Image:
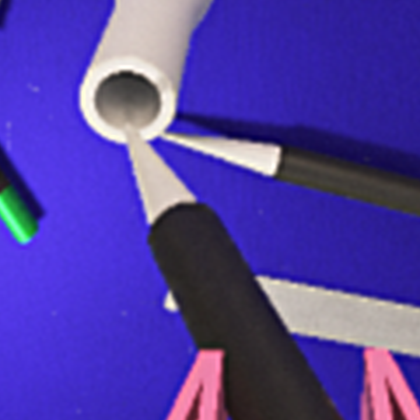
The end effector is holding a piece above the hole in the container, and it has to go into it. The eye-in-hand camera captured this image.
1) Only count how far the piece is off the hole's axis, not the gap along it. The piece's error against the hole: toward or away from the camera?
Away
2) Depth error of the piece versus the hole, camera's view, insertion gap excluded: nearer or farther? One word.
farther
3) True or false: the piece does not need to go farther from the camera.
True
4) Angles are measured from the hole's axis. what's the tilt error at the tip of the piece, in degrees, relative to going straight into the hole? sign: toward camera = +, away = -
-8°
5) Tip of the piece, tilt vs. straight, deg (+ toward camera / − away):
-8°
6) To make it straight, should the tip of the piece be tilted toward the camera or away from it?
The tip should be tilted 8° toward the camera.
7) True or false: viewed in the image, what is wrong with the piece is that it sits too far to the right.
True
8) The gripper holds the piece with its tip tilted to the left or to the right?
The tip is tilted to the left.
